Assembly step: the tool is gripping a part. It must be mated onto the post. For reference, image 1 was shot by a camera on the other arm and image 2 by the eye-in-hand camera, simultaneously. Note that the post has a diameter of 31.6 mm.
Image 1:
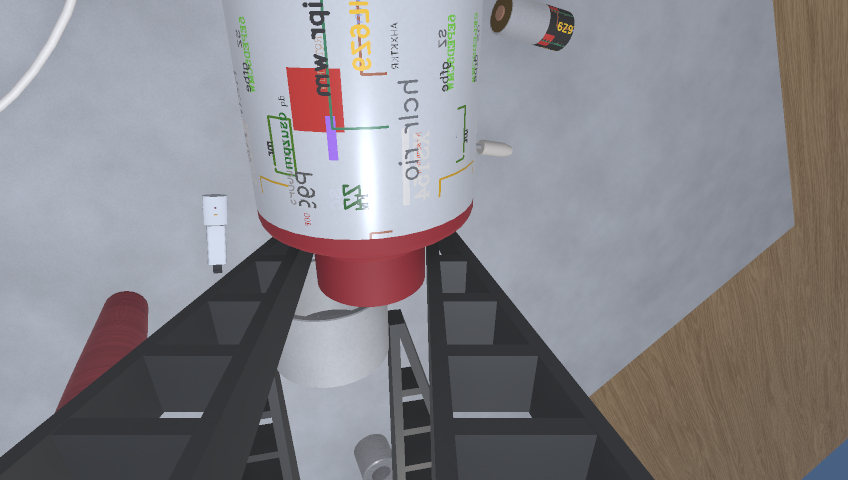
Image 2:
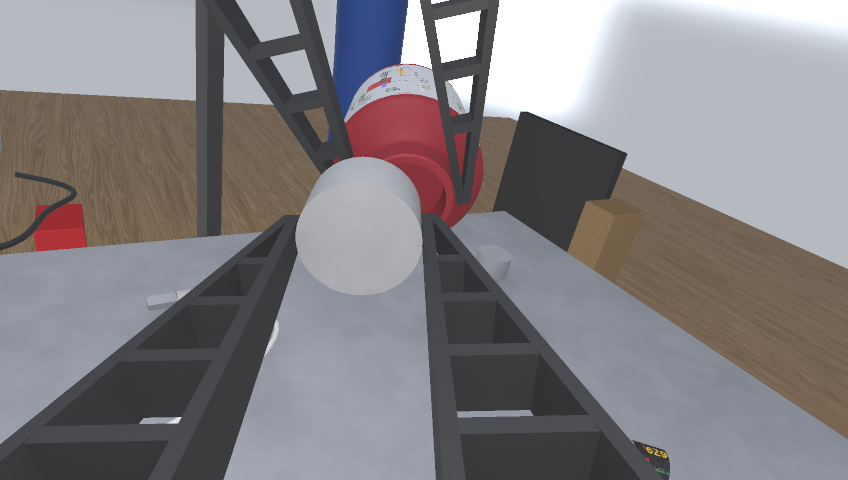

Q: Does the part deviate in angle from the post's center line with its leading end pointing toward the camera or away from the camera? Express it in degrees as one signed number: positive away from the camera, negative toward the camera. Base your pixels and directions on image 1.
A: 1

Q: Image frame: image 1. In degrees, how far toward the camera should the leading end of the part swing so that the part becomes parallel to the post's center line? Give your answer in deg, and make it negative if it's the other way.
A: 1
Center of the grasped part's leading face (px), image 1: [325, 285]
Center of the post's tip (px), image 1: [371, 277]
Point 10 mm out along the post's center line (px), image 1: [373, 305]
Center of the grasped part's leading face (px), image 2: [365, 209]
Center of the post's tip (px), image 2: [407, 200]
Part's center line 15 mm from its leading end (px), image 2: [361, 229]
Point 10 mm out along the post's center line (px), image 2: [407, 213]
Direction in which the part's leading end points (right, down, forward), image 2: [-0.02, -0.45, 0.89]
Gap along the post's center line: 2.3 mm
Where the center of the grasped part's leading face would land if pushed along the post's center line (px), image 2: [366, 206]
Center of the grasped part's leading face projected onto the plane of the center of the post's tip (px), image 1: [325, 278]
